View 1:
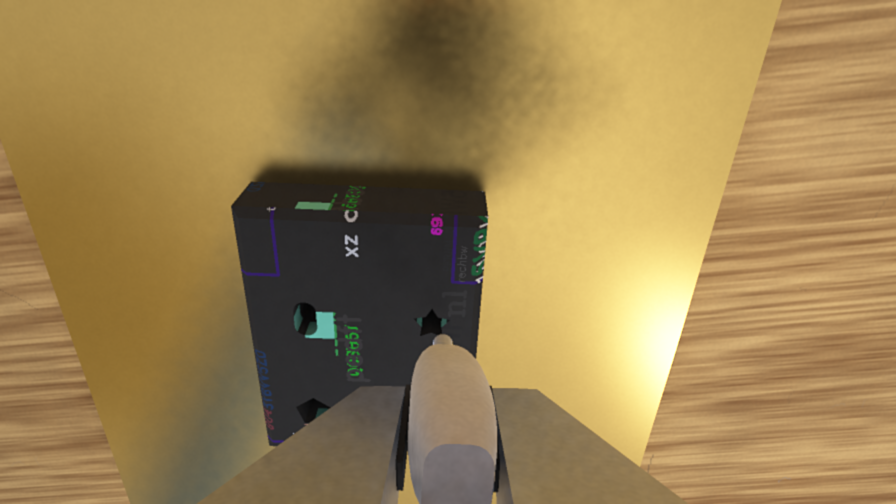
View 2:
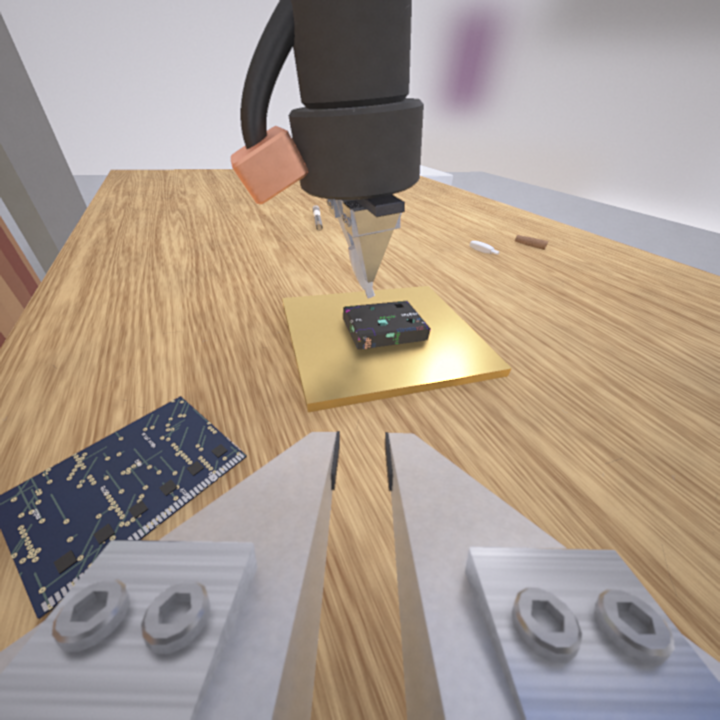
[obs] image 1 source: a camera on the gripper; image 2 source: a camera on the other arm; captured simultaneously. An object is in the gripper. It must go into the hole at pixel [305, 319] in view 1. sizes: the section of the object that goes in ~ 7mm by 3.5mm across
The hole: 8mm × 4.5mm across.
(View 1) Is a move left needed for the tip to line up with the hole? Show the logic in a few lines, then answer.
Tip at (441, 352), hole at (305, 319)
Gap along the axis ≈ 10.3 mm
Pushed straight in, it lands at (442, 319)
Its miss has a component of 134.7 px right
Scale that way ≈ 5.1 px/mm
Offset = 134.7 / 5.1 = 26.4 mm
Answer: Yes
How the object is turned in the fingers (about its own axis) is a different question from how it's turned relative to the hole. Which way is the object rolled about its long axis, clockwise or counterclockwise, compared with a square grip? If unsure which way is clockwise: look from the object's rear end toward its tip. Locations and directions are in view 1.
Clockwise
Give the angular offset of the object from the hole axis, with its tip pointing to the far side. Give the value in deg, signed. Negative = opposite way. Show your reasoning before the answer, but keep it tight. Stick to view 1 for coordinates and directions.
Tip at (441, 352)
30 mm back along its center line: (450, 423)
If it were straight, that would be at (438, 494)
The difference has a component of 60.0 px to the near side
At about 5.39 px/mm, that's 60.0 / 5.39 = 11.1 mm
Its rear end leans asin(11.1 / 30) = 22° that way, so its tip points to the far side
Answer: 22
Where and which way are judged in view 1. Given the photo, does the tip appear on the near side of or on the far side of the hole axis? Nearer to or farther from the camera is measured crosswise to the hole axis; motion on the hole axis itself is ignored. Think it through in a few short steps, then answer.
View 1: tip at (441, 352), hole at (305, 319)
View 2: tip at (371, 296), hole at (382, 324)
Let g be the gap along the axis, d the offset away from view 1's camera, and s the offset to the right in view 1
s ≈ 26.4 mm
In view 1 it looks -2.3 mm out along the axis: 0.62 g + 0.77 d - 0.14 s = -2.3
In view 2 it looks -12.2 mm across the axis (right is positive): 0.97 d - 0.23 s = -12.2
Solving: g = 10.1 mm, d = -6.3 mm
Answer: Near side
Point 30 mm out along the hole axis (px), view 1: (260, 435)
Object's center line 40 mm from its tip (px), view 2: (355, 252)
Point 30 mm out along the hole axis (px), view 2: (386, 289)
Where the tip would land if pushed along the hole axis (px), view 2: (370, 307)
